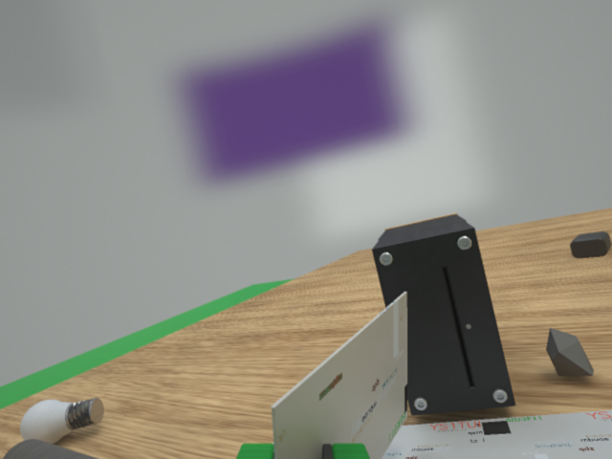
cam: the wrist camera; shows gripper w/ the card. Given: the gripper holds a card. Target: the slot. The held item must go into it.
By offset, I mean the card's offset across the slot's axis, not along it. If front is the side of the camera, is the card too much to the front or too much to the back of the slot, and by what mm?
Too much to the back, 4 mm.
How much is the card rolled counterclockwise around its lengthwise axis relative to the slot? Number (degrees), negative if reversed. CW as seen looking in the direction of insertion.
-14
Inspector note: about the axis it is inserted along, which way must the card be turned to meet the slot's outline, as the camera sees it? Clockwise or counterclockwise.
counterclockwise
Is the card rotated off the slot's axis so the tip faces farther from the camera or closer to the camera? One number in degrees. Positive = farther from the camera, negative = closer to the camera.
-3
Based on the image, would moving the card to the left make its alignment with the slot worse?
Yes
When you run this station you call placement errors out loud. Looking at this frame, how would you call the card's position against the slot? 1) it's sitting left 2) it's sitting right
1
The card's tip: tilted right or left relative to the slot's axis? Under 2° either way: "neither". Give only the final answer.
Right
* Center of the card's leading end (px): (406, 355)
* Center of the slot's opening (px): (458, 327)
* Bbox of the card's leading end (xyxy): [405, 294, 407, 413]
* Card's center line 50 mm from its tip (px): (349, 425)
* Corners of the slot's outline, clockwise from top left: (443, 270), (446, 269), (473, 385), (470, 385)
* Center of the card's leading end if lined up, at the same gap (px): (463, 346)
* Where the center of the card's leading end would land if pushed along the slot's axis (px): (407, 336)
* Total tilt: 19°
